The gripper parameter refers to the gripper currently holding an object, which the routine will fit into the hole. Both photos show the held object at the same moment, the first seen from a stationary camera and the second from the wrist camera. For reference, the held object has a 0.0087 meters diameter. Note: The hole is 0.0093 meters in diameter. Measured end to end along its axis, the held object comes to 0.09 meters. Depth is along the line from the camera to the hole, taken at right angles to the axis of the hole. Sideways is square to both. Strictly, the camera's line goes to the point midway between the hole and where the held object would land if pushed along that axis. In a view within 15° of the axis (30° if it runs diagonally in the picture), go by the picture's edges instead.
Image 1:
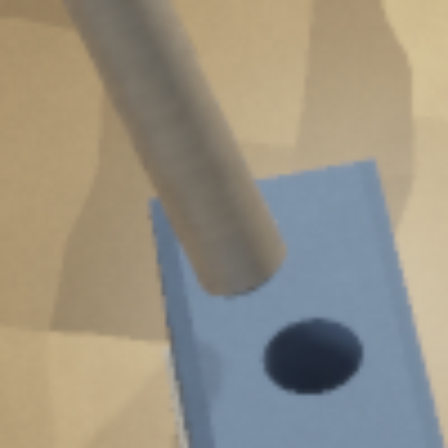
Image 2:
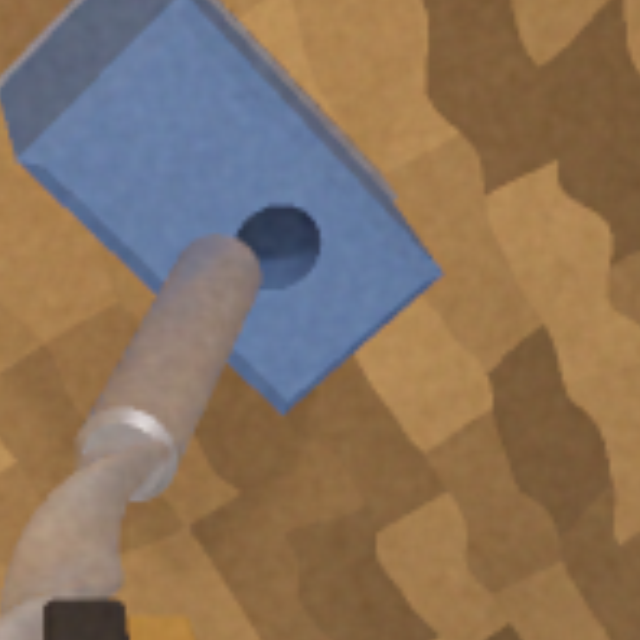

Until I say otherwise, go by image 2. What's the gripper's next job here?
Swing the object's tail end 18.7° to the right and 11.4° further from the camera, pivoting on its leading end. Shift the object 6.1 mm to the right and 3.9 mm further from the camera. Then guide it straight in.
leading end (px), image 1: (247, 273)
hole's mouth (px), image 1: (312, 356)
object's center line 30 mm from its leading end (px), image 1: (121, 10)
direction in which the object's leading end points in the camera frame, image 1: [0.34, 0.85, 0.40]
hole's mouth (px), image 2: (276, 248)
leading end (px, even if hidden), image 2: (219, 273)
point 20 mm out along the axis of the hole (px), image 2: (321, 331)
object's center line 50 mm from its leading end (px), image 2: (94, 515)
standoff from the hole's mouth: 6.8 mm
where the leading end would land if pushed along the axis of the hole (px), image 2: (207, 246)
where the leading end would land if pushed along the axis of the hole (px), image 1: (253, 323)
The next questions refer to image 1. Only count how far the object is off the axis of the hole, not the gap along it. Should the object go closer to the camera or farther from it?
Closer
